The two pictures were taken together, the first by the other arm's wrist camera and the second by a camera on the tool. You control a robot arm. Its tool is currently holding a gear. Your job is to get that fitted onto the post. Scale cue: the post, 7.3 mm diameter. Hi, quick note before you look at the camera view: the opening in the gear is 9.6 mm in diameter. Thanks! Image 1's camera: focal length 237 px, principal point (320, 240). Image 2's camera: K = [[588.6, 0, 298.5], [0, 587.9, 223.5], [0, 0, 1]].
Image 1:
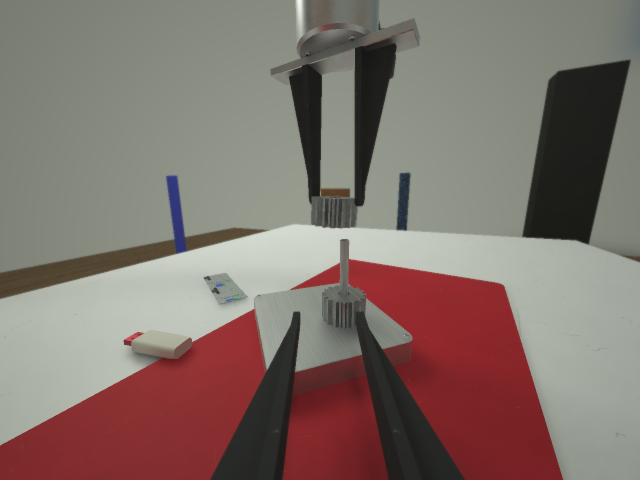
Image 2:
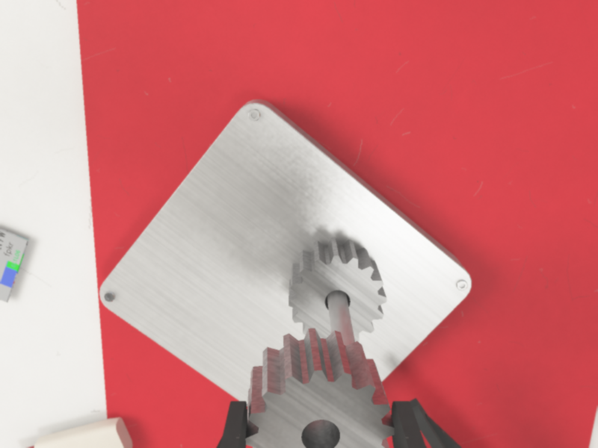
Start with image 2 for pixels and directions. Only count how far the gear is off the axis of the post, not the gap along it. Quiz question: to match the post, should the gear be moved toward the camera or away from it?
Away from it
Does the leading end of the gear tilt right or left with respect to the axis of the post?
Left
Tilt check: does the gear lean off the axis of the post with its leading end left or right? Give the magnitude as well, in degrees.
2.8° left
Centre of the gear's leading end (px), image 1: (333, 224)
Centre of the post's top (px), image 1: (344, 239)
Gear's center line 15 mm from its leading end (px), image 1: (334, 205)
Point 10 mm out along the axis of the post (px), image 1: (344, 227)
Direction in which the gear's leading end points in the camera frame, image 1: [-0.03, 0.97, 0.23]
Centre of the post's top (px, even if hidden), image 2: (347, 366)
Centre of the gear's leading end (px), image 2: (314, 387)
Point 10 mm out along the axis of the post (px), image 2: (350, 384)
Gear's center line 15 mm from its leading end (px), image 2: (318, 420)
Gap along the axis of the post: 11.5 mm
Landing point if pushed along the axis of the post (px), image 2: (313, 366)
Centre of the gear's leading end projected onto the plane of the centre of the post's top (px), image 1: (333, 238)
